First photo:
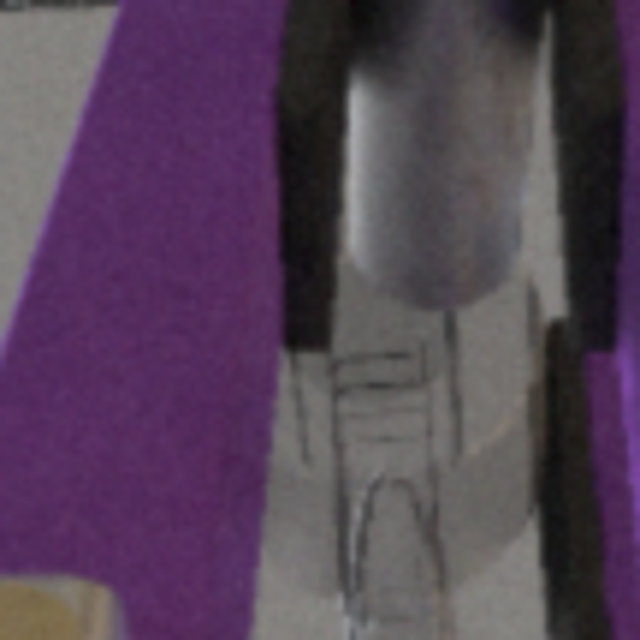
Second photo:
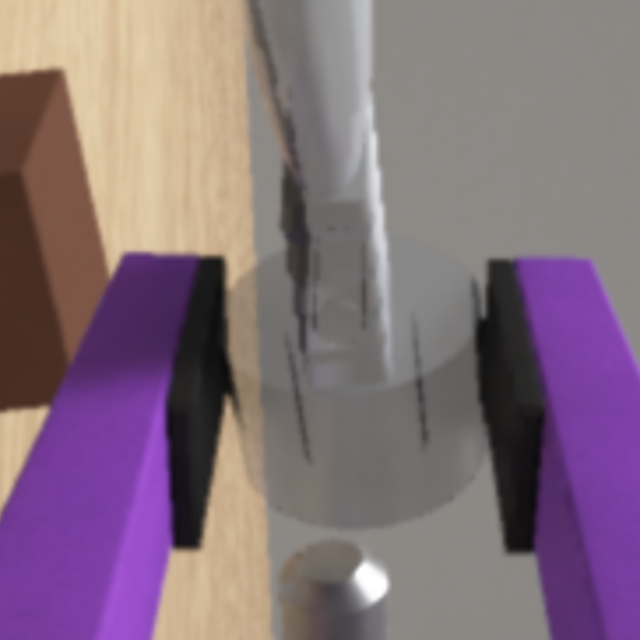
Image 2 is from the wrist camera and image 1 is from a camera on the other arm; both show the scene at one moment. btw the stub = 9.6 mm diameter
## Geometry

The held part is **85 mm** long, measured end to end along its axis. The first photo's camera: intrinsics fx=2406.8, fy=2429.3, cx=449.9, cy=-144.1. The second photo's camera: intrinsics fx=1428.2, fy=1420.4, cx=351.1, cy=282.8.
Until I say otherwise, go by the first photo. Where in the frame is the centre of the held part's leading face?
(371, 329)
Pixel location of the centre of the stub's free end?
(434, 252)
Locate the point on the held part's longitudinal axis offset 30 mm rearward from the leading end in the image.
(394, 575)
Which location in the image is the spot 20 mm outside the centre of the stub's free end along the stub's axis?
(425, 415)
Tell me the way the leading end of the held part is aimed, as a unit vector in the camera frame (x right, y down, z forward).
[-0.03, -0.70, -0.71]
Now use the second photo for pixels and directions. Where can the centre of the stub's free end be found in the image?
(331, 560)
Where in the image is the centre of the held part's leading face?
(365, 441)
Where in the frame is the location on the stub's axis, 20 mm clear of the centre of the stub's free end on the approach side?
(319, 373)
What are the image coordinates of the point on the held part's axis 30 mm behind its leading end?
(325, 136)
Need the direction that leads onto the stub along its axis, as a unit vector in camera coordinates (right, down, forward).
[0.04, 0.86, 0.51]
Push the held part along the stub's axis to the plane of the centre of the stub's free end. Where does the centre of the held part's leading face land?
(370, 546)
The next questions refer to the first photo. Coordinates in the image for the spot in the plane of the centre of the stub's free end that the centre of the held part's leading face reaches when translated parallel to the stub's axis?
(373, 228)
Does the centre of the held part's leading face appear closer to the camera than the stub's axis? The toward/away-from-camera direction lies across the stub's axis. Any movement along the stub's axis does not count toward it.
no
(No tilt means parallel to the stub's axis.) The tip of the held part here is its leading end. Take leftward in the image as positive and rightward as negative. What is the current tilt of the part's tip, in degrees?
3.7°
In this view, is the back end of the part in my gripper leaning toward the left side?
No
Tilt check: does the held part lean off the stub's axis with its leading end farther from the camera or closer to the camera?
farther
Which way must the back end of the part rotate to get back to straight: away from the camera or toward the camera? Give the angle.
Away from the camera, 5.2°
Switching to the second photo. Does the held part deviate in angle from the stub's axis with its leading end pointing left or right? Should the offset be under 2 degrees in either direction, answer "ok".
right
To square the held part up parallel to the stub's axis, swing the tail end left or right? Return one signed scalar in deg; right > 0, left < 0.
3.5
